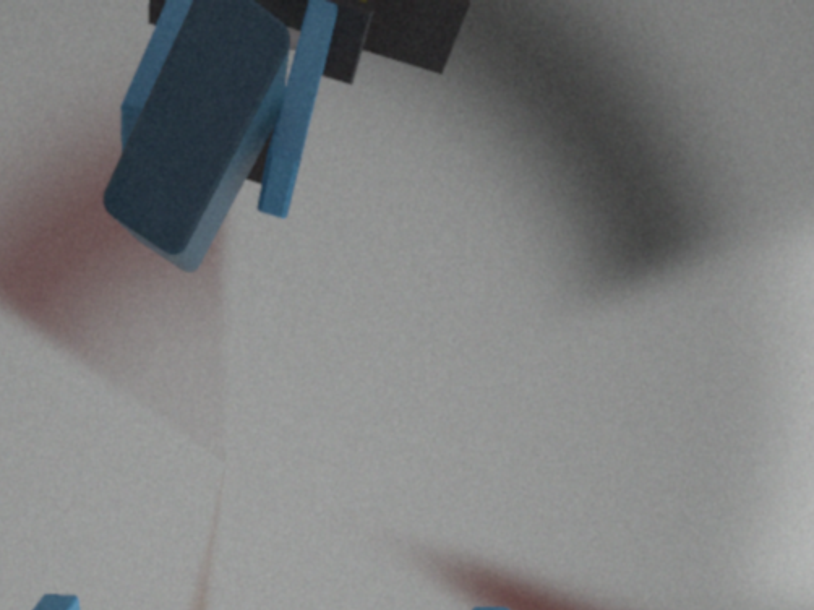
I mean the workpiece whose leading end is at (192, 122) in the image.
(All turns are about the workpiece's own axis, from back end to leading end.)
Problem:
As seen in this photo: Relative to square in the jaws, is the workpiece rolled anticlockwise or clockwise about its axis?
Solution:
clockwise
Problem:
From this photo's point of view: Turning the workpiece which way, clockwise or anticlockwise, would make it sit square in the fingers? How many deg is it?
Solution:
17 degrees anticlockwise
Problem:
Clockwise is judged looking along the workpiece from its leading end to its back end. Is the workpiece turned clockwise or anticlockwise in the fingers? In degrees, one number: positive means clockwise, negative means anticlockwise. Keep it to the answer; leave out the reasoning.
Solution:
17
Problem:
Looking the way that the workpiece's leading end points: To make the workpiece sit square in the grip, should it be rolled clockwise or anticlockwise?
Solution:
clockwise
